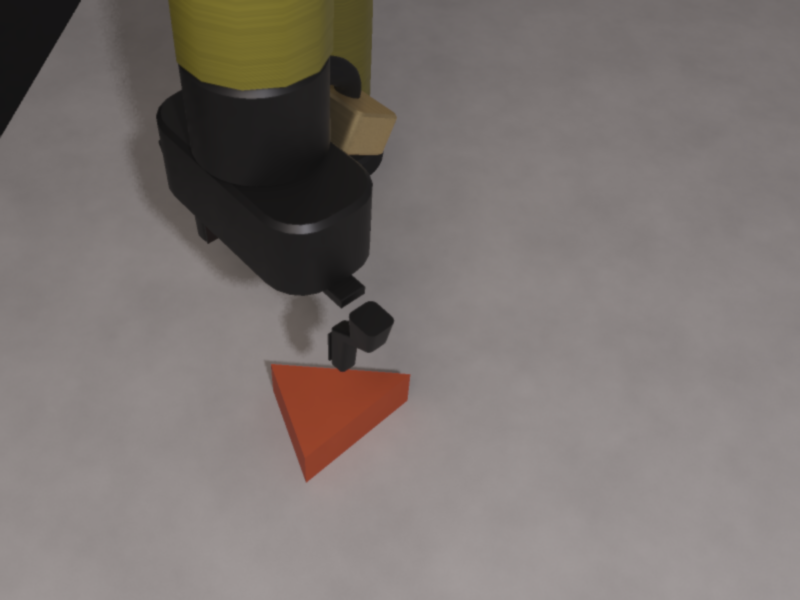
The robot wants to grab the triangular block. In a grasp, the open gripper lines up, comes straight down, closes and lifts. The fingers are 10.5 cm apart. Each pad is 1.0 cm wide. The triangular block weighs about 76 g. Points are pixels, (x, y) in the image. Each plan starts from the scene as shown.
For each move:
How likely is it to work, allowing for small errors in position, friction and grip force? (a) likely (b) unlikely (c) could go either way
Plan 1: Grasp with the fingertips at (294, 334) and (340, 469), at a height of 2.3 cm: a
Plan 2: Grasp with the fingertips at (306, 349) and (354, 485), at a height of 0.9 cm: a
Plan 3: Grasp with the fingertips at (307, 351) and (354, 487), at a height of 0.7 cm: a
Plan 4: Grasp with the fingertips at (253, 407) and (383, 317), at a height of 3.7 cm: b
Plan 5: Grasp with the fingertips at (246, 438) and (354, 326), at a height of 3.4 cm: b
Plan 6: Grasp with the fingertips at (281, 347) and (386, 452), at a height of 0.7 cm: c
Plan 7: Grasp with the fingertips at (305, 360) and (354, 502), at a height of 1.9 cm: a
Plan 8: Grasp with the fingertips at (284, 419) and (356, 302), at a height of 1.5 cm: b
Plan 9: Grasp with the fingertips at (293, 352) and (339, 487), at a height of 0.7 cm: a
